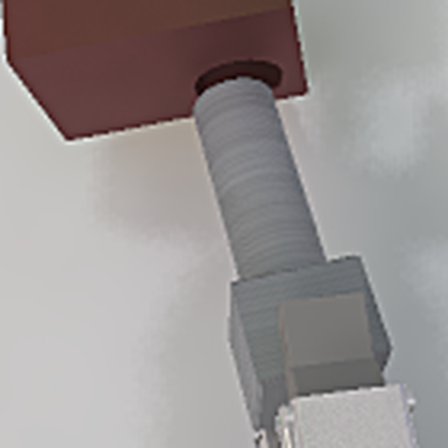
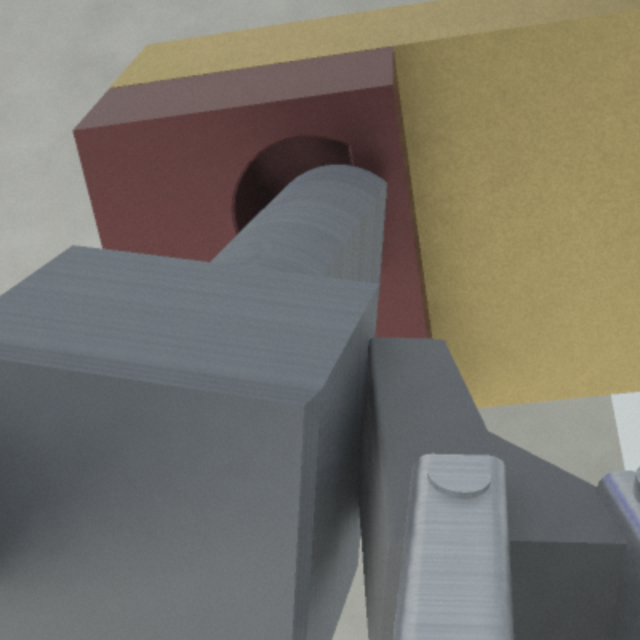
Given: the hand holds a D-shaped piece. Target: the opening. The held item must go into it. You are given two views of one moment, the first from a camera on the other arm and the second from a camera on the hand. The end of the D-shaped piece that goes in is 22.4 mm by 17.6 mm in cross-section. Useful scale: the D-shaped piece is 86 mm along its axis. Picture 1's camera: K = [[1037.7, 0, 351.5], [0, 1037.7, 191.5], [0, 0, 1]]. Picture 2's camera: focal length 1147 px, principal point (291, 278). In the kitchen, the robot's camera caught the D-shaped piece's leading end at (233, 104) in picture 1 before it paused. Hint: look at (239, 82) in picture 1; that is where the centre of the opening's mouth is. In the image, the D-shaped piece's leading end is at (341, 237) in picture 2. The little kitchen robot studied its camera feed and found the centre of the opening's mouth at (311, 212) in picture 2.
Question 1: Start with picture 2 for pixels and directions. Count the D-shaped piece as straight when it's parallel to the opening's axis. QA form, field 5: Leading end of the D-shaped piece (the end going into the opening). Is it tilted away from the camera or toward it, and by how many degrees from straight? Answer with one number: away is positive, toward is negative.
4°
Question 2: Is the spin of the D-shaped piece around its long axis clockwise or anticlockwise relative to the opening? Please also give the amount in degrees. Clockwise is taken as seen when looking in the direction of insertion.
11 deg clockwise
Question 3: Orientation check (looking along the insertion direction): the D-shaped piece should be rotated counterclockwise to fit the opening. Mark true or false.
True
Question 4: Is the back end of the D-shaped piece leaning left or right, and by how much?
Left, 10°
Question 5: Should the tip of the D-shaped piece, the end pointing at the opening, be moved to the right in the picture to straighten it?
No
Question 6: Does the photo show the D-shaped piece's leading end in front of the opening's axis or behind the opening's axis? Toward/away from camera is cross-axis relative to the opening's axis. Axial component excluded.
Behind
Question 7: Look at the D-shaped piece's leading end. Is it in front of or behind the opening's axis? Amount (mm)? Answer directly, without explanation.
1.6 mm behind
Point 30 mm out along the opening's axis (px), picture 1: (257, 184)
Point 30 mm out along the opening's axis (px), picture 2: (295, 295)
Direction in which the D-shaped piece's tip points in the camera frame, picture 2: [0.25, -0.32, 0.91]
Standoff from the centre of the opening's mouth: 3.9 mm
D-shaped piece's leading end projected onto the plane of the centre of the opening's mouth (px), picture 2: (342, 227)
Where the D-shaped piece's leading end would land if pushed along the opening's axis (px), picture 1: (230, 92)
